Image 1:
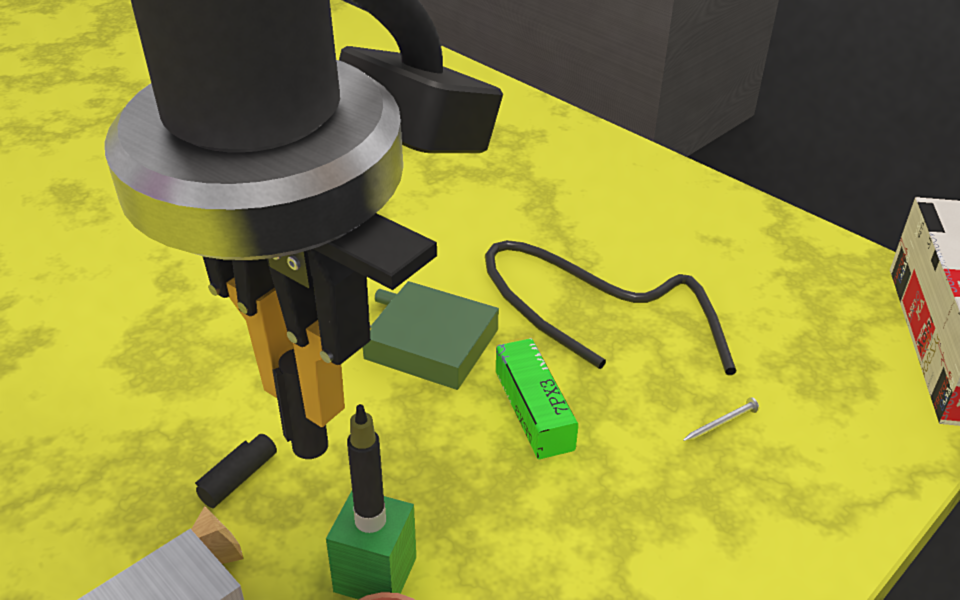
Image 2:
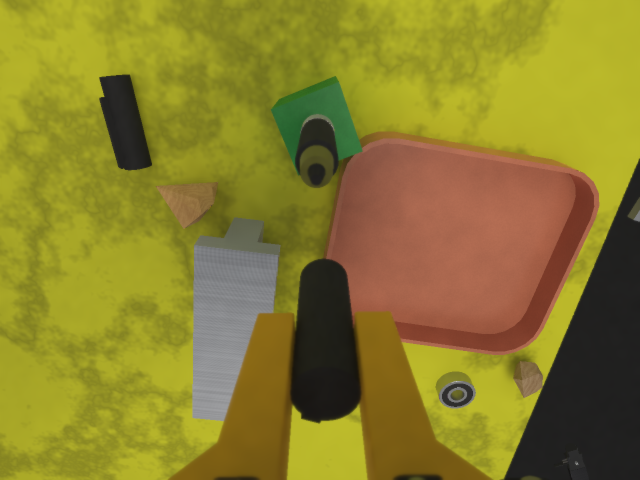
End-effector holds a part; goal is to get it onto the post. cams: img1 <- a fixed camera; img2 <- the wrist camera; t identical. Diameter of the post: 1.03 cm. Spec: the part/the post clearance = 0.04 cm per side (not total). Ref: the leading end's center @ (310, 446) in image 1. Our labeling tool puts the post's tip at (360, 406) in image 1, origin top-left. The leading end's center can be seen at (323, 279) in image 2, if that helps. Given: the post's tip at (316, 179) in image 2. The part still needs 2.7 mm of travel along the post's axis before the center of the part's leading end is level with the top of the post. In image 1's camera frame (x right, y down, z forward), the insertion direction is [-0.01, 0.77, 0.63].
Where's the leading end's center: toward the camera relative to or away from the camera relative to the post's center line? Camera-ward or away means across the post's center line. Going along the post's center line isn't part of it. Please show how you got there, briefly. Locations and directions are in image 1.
Image 1: leading end at (310, 446), post at (360, 406)
Image 2: leading end at (323, 279), post at (316, 179)
Let g be the gap along the axis, d the offset away from image 1's camera, and s the offset to the right in image 1
s ≈ -20.7 mm
In image 1 it looks -12.9 mm out along the axis: 0.7 g + 0.71 d + 0.03 s = -12.9
In image 2 it looks 28.3 mm out along the axis: 0.28 g - 0.59 d - 0.75 s = 28.3
Solving: g = 3.0 mm, d = -20.2 mm
Answer: Toward
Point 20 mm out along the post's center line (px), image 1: (356, 370)
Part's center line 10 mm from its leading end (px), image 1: (307, 428)
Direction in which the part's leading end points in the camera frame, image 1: [-0.01, 0.77, 0.63]
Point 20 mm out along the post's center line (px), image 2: (315, 205)
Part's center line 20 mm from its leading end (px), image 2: (324, 320)
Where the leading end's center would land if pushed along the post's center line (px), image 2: (323, 274)
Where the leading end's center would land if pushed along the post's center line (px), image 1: (311, 451)
